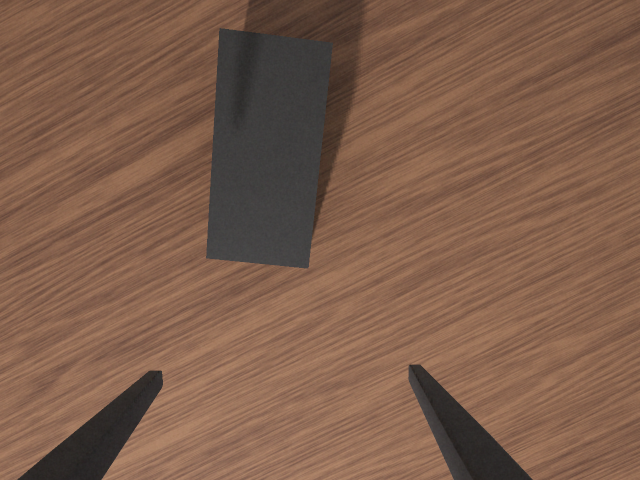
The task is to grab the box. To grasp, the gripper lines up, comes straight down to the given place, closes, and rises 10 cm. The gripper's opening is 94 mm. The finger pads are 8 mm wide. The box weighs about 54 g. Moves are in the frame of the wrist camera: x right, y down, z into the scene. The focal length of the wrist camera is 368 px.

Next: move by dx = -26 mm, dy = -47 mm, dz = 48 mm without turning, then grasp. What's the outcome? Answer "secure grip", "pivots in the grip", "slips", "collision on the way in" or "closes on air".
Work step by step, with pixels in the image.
Open fingertips: (151, 250) and (334, 247)
Their height above the table: 30 mm
Way in: clear.
The fingers overlap it by 12 mm from their tips.
Width at the pads: 50 mm
Once gripped, the pads press on it about 5° from head-on.
Weight: about 54 g
Center of mass: (271, 157), 48 mm horizontally from the middle of where it's gripped
The pads can hold that.
Answer: secure grip
